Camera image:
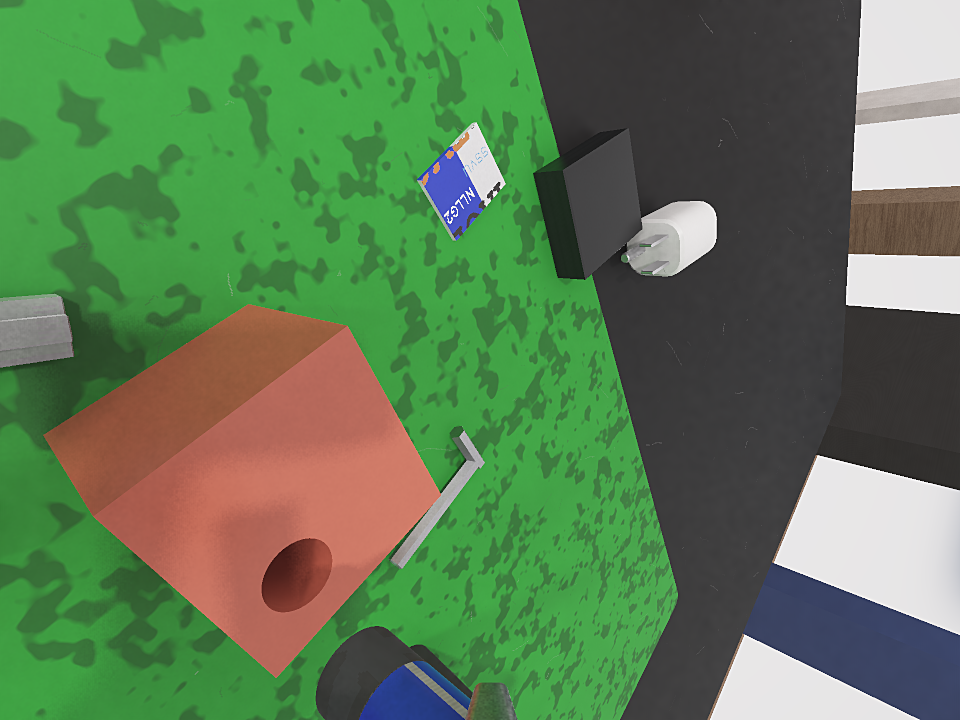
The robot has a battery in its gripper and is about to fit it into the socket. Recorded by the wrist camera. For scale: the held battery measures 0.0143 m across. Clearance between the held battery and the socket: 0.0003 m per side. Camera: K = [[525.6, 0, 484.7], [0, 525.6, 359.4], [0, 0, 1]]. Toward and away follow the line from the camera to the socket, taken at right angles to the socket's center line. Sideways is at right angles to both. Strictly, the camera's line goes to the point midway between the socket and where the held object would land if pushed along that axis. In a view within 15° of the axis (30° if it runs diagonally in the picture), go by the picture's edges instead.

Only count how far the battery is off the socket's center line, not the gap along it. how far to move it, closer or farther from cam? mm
farther, 2.5 mm

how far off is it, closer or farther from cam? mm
closer, 2.5 mm

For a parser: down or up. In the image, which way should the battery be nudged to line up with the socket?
up
